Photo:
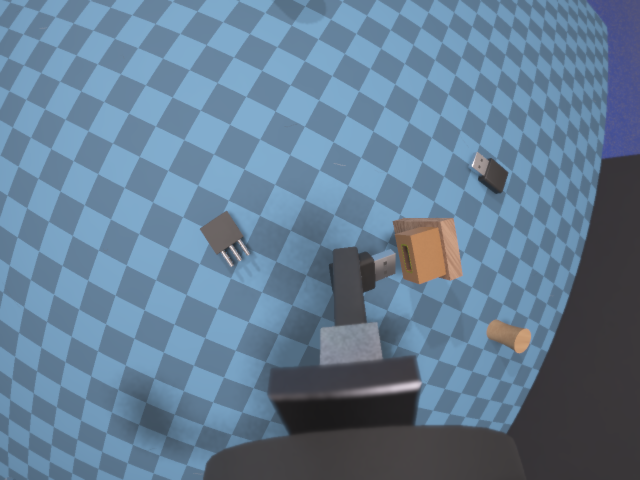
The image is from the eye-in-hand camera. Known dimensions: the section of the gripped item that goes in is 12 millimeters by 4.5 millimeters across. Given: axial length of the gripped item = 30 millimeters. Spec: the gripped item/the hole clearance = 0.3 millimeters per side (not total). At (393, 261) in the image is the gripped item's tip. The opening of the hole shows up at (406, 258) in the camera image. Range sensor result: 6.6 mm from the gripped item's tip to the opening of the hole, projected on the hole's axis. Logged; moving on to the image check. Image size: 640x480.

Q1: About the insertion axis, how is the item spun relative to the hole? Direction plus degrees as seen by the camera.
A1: CW 26°
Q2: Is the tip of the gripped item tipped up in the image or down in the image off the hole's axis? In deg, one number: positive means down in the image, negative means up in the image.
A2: -3
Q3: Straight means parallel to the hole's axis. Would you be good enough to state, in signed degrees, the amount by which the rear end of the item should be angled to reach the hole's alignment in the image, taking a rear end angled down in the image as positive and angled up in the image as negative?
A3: -3°
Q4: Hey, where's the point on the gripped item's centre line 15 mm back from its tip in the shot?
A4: (365, 272)
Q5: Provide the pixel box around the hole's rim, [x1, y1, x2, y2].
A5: [401, 245, 411, 272]
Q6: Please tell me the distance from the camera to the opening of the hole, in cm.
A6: 16.1 cm
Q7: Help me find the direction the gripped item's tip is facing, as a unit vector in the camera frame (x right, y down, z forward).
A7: [0.92, -0.29, 0.26]
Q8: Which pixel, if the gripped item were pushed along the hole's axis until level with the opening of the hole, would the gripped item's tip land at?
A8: (405, 257)
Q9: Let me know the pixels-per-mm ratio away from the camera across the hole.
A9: 0.9
